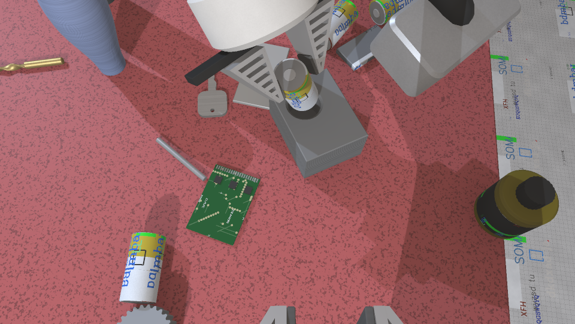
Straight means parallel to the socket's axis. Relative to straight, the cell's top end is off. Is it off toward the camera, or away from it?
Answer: toward
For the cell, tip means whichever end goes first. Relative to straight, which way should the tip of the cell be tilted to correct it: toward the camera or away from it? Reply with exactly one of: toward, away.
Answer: toward
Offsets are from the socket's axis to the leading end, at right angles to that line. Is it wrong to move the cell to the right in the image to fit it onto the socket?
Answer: No
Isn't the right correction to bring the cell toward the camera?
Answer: Yes
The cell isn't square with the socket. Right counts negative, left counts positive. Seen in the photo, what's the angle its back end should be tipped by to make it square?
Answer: -12.4°
